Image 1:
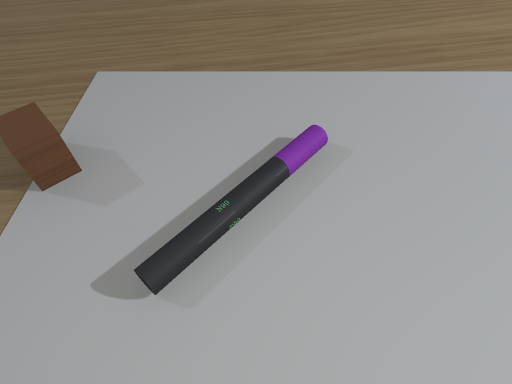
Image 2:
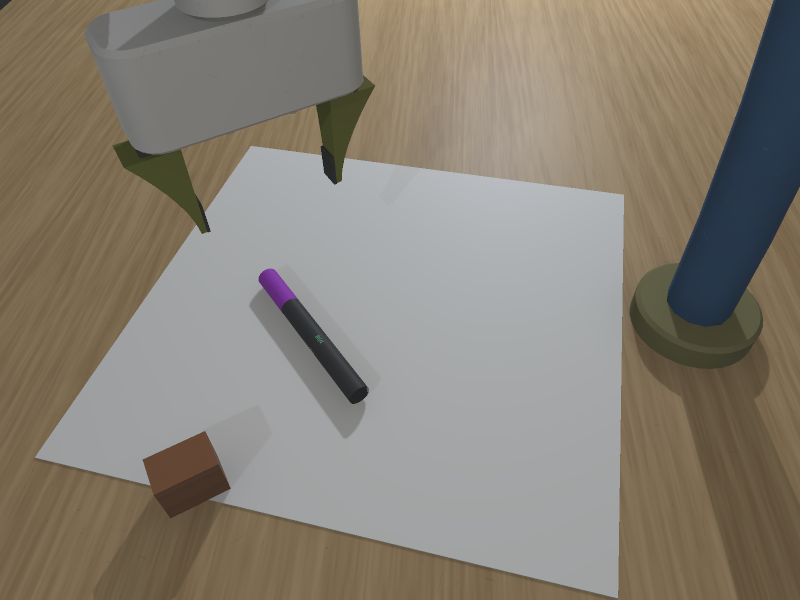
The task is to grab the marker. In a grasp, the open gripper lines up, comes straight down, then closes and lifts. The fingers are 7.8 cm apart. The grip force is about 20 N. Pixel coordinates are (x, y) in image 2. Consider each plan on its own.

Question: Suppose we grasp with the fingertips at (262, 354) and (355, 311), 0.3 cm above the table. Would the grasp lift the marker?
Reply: Yes

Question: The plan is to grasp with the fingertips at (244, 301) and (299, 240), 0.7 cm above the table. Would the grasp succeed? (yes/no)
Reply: no

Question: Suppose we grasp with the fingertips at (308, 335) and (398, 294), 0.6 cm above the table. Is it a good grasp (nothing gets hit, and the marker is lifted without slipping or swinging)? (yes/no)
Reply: no

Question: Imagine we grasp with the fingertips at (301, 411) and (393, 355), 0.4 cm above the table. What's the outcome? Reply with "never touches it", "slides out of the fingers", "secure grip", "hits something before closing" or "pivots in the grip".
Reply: secure grip

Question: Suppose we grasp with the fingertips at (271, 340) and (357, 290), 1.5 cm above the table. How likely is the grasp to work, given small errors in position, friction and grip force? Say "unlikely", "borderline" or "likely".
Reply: unlikely

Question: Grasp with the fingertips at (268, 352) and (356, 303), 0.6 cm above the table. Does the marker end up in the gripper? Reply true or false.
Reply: true

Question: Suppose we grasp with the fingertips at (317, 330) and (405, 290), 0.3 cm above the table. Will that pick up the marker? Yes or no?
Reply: No
